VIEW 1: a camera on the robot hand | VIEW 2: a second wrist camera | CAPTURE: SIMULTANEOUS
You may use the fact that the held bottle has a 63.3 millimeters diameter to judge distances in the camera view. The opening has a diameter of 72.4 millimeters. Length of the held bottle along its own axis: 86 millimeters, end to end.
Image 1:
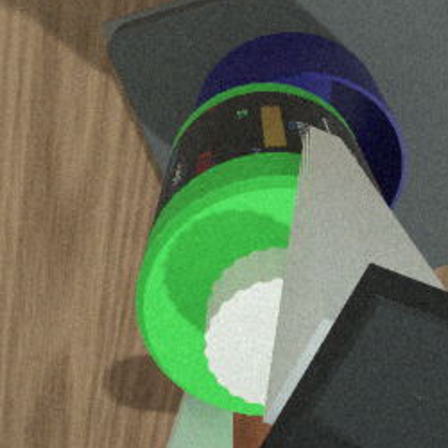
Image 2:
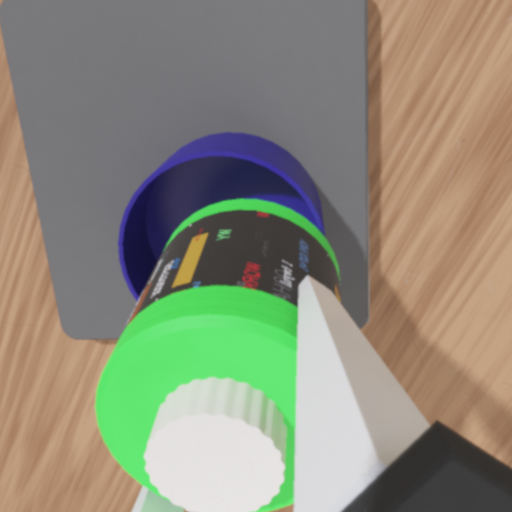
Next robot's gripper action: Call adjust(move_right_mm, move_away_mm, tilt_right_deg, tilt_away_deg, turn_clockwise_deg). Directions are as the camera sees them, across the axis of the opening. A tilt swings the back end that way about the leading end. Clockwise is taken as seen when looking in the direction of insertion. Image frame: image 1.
adjust(11.2, 6.0, 0, 6, 0)
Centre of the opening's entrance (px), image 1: [299, 174]
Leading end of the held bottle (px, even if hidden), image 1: [265, 172]
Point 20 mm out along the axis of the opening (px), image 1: [305, 206]
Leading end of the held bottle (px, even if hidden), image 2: [249, 280]
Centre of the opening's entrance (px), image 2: [221, 255]
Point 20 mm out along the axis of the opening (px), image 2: [213, 276]
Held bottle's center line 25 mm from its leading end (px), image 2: [242, 318]
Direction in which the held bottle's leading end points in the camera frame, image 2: [0.08, -0.44, 0.89]
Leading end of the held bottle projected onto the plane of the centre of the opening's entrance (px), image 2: [250, 273]
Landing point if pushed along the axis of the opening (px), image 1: [264, 164]
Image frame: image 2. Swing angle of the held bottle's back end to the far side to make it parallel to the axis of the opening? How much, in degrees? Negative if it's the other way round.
-6
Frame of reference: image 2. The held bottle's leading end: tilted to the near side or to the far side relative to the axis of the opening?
Near side
